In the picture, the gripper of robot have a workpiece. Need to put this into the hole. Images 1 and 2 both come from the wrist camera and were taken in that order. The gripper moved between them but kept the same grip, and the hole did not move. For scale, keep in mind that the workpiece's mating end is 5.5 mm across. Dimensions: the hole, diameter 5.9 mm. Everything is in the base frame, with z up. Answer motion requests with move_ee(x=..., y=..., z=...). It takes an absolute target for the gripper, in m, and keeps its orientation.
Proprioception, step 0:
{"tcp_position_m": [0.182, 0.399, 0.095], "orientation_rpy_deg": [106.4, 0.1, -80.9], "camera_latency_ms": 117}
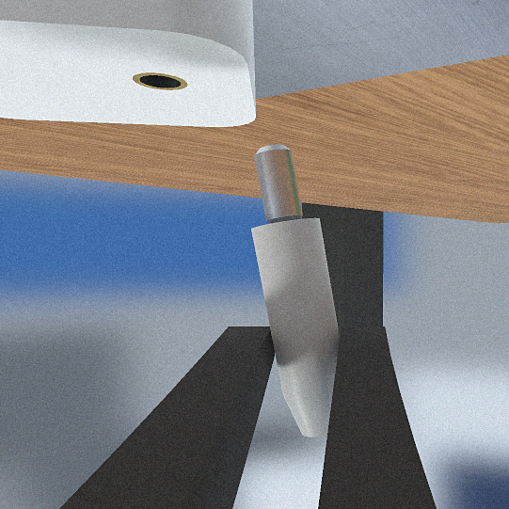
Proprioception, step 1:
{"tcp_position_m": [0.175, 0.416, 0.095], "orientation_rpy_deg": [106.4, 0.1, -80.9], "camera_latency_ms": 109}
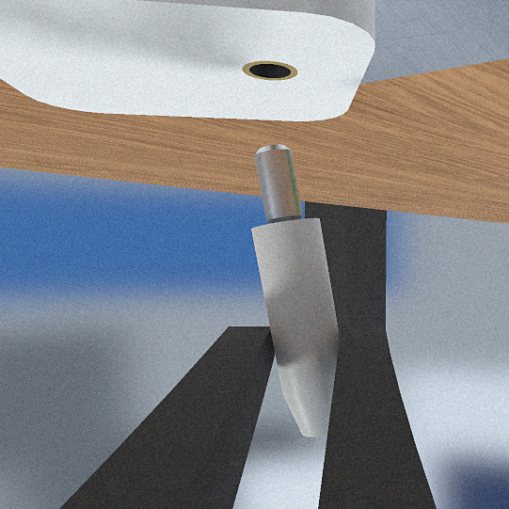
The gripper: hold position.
move_ee(x=0.175, y=0.416, z=0.095)
